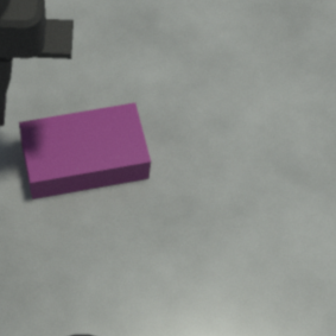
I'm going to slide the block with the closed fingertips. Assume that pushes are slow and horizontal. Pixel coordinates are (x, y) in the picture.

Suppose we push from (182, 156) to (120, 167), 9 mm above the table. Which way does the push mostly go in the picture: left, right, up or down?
left

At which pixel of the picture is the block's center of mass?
(84, 150)

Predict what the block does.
It slides, and turns clockwise by about 15° (seen from above).
